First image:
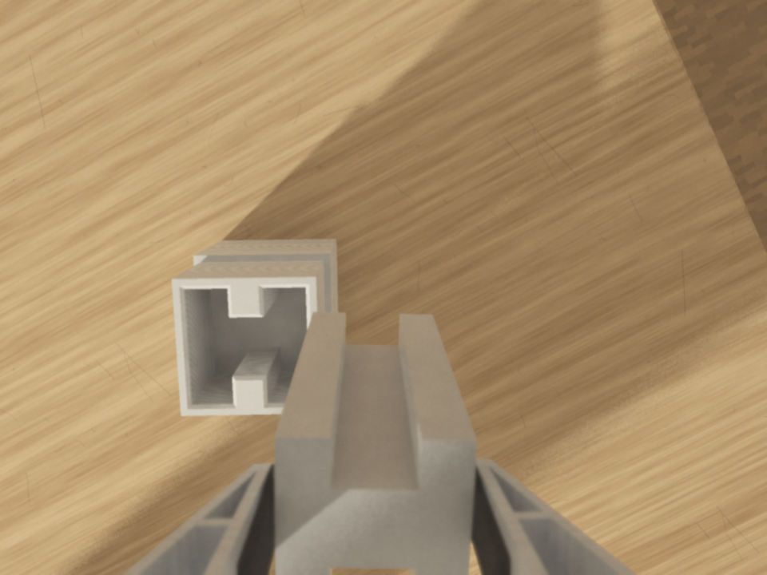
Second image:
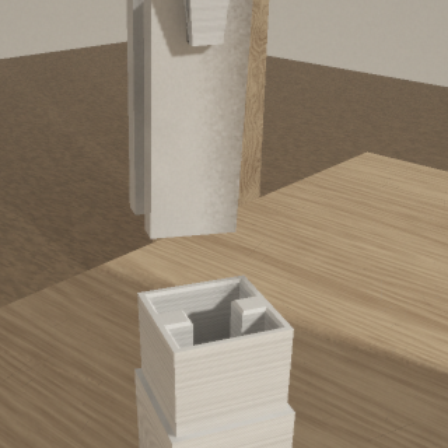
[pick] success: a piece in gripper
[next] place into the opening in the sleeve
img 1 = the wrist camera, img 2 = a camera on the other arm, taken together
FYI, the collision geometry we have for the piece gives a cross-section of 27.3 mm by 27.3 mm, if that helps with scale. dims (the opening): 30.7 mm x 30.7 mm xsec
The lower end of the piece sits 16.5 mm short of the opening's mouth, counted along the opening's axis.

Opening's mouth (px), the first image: (247, 347)
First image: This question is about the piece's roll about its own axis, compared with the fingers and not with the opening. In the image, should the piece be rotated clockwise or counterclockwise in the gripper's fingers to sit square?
counterclockwise
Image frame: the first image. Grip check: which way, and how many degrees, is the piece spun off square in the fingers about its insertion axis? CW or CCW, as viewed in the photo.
CW 2.2°
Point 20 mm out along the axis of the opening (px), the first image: (231, 371)
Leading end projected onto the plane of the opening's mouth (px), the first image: (371, 350)
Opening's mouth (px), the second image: (212, 310)
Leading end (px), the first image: (371, 369)
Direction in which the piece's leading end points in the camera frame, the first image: [-0.02, -0.22, 0.97]
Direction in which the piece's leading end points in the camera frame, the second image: [-0.07, 0.85, 0.53]
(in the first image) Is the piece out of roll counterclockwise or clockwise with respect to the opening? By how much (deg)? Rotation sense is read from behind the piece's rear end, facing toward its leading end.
Clockwise, 2.2 degrees
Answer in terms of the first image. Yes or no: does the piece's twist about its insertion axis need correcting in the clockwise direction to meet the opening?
No
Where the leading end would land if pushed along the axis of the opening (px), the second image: (182, 265)
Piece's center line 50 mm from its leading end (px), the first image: (372, 476)
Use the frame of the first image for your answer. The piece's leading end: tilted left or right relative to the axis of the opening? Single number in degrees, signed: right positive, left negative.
-0.8
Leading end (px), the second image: (181, 218)
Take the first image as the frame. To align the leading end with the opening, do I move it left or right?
Left
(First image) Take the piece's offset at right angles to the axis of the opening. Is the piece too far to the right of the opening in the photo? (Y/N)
Y
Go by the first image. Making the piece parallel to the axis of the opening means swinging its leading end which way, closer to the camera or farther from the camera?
Farther
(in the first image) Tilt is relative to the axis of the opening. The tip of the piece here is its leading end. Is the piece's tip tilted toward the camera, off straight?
Yes.
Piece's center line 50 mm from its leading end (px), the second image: (185, 51)
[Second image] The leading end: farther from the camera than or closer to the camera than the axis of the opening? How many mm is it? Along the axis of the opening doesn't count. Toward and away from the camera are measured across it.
Farther, 30.1 mm
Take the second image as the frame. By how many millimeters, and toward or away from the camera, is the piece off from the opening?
30.1 mm away from the camera.
